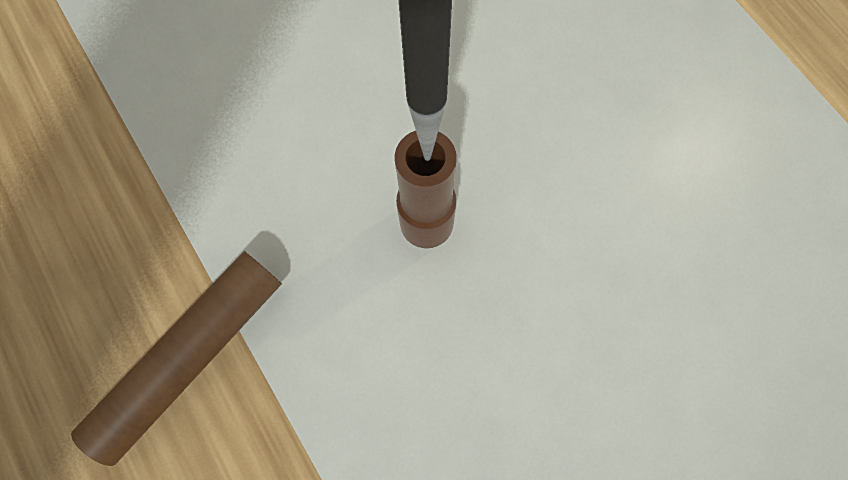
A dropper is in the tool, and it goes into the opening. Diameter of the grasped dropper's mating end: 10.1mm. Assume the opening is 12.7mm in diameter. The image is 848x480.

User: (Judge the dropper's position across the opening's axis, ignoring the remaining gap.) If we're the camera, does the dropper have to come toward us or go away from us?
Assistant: away from us
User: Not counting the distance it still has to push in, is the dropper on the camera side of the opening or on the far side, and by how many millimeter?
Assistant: On the camera side, 0.6 mm.
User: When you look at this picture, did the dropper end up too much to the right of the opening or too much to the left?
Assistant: right
